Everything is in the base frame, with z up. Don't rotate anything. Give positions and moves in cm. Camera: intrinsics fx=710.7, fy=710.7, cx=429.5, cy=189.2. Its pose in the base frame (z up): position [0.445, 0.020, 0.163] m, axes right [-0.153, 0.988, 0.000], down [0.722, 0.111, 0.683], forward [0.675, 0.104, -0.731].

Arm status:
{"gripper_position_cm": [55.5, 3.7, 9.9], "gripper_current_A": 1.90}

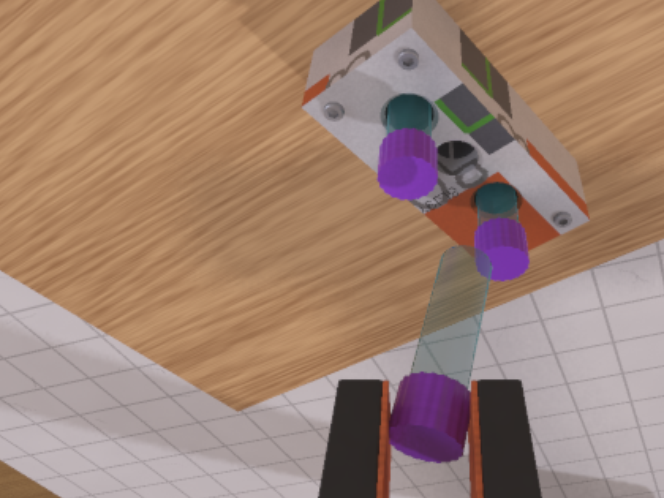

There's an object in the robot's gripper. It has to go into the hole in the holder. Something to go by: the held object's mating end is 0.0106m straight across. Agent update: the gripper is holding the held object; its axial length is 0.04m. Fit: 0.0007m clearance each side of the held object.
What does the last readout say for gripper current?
1.90 A
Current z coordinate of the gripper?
9.9
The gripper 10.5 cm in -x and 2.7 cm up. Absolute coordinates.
[45.0, 3.7, 12.6]
